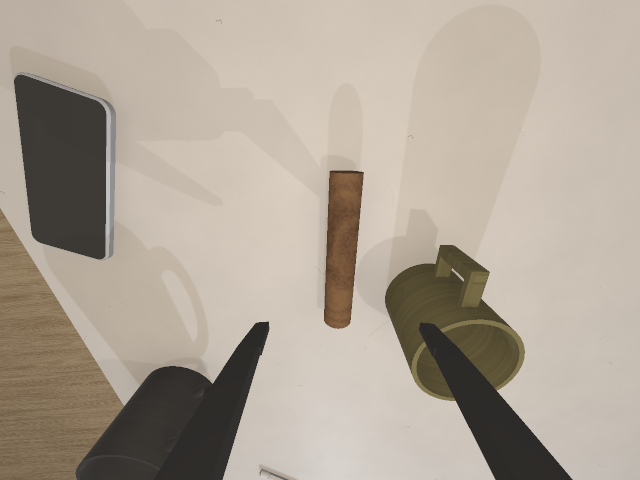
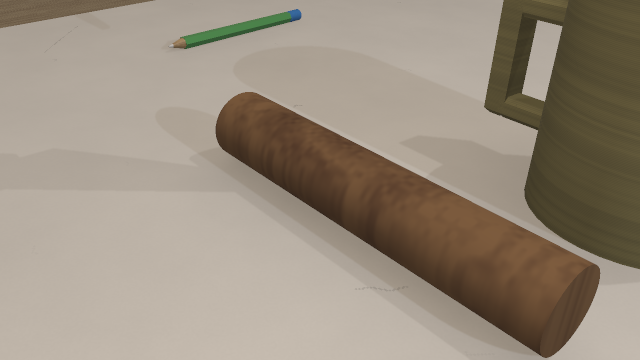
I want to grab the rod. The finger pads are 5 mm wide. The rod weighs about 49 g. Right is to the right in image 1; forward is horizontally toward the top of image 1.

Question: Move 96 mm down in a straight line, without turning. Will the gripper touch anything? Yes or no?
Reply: No
